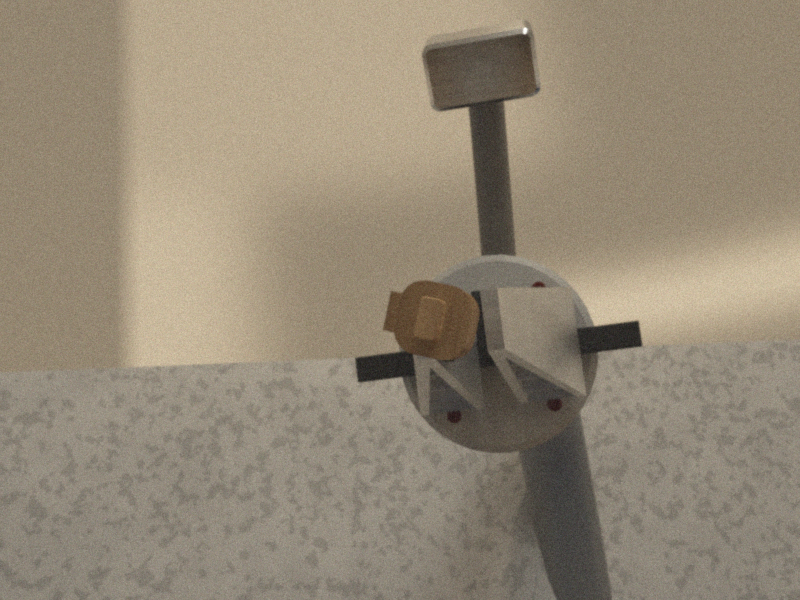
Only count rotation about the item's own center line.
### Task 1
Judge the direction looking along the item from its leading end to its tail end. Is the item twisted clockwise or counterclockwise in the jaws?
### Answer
clockwise

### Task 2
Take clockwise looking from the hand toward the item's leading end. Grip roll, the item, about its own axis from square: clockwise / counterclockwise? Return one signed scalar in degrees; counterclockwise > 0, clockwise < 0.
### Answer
19.5

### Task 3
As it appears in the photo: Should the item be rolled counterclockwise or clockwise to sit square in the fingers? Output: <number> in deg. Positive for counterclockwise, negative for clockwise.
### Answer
19.5

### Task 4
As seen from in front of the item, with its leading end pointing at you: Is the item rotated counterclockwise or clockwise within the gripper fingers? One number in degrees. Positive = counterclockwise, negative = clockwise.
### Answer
-19.5
